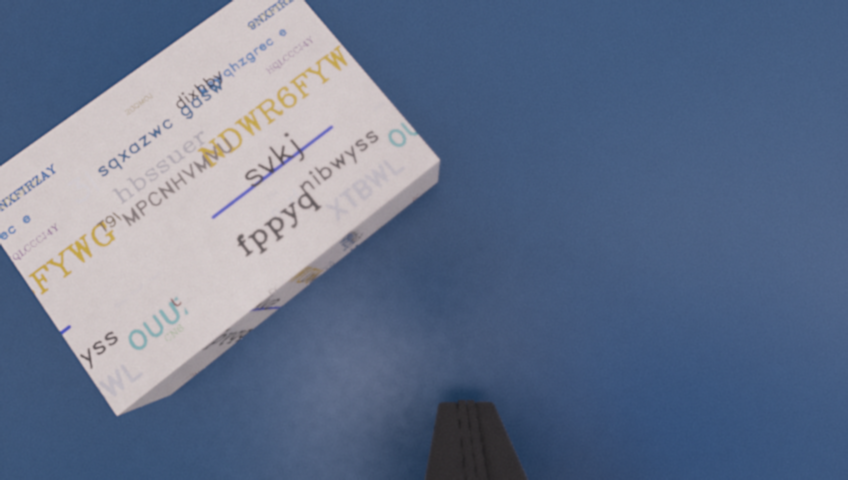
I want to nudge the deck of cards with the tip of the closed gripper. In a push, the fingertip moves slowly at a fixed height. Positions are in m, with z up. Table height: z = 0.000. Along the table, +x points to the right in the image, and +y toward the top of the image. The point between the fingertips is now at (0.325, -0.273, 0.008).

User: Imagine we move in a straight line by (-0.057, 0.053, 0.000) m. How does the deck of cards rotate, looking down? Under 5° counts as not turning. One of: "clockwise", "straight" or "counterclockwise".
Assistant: straight

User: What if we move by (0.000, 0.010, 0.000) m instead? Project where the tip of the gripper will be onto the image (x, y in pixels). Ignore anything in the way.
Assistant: (464, 375)

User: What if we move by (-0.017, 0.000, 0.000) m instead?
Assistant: (401, 413)
